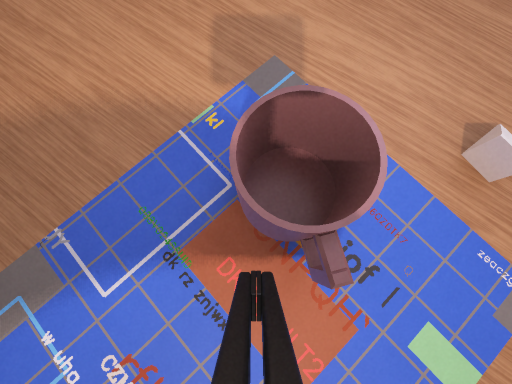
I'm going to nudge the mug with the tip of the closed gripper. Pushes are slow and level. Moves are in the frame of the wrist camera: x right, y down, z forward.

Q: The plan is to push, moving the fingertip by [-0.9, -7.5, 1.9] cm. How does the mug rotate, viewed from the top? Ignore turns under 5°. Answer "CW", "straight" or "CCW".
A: CW

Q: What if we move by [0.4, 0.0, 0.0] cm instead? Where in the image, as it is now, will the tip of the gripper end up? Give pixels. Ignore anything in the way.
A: [263, 283]

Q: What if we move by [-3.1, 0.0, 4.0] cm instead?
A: [210, 261]

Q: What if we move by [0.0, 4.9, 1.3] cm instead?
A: [256, 361]

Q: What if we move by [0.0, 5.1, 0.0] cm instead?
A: [256, 383]

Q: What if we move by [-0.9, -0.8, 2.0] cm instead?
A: [240, 257]

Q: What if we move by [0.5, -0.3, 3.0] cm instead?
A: [264, 261]

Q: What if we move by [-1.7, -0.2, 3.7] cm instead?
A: [230, 259]
